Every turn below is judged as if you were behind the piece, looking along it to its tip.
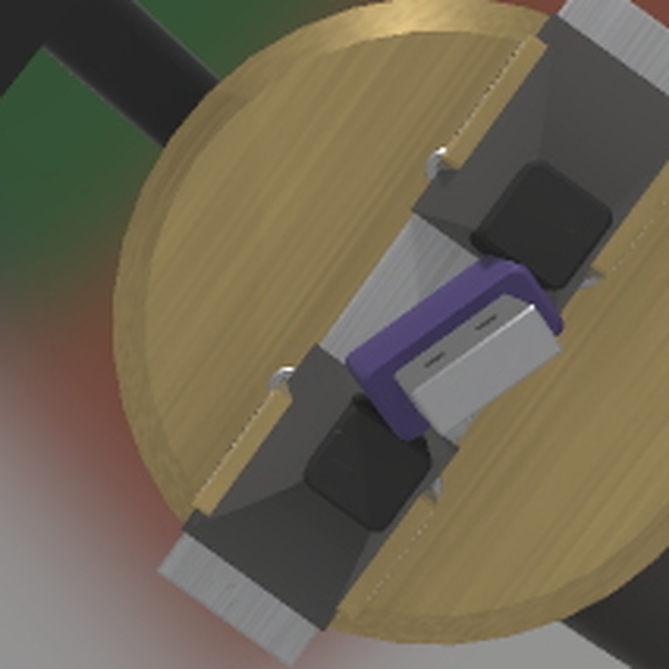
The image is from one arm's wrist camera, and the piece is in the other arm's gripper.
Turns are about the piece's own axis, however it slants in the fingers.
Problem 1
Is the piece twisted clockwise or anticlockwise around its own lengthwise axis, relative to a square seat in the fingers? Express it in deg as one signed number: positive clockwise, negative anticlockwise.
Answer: -19
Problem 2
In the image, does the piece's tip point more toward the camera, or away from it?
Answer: Toward
